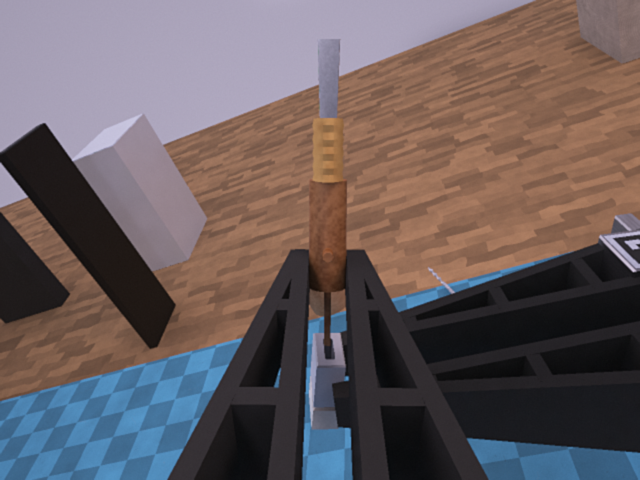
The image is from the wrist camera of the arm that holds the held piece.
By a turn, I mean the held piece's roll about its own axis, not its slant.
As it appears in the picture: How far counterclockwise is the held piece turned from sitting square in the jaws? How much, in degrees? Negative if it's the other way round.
0
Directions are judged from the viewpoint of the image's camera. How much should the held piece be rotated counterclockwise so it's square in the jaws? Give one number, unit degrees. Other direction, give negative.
0
